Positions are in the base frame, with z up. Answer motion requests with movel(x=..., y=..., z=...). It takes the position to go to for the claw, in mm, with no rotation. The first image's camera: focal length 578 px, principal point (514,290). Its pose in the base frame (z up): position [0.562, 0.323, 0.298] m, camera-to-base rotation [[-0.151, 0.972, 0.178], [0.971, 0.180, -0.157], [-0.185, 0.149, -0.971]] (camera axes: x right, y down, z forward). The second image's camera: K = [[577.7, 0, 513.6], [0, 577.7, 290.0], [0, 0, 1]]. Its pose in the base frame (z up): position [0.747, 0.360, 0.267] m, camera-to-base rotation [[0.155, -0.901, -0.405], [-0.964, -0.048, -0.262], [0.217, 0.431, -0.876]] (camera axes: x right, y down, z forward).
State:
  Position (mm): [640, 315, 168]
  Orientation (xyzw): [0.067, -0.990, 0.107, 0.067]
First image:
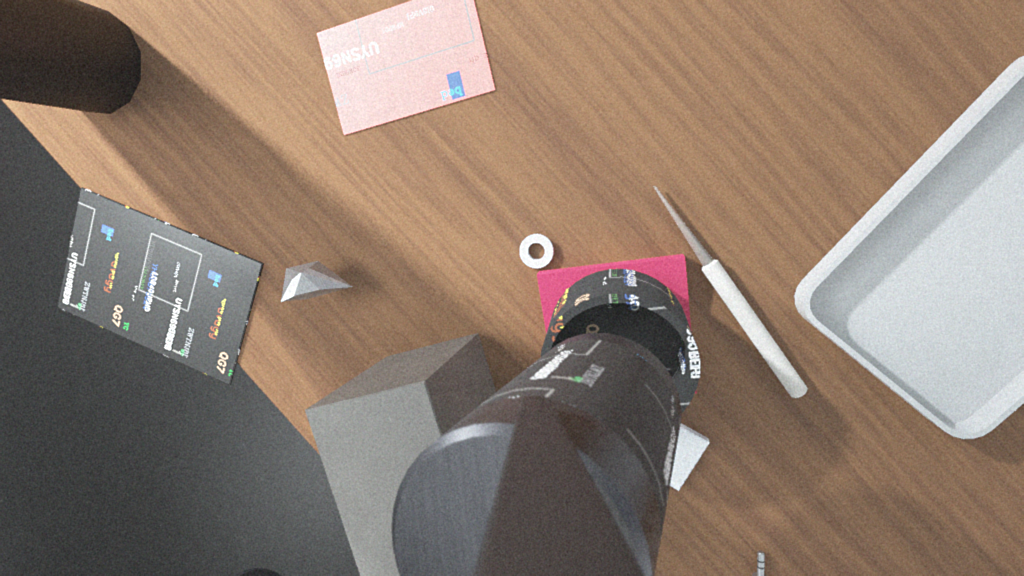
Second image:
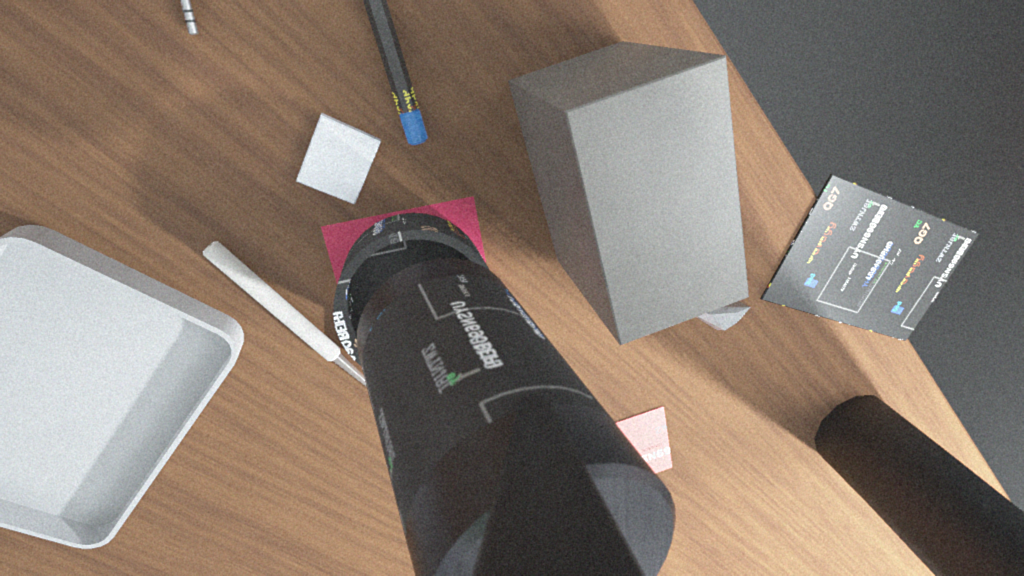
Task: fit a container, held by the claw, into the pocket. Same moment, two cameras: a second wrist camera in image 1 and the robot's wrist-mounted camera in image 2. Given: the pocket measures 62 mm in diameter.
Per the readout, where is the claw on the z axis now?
168
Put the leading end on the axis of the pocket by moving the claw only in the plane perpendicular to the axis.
movel(x=637, y=321, z=168)
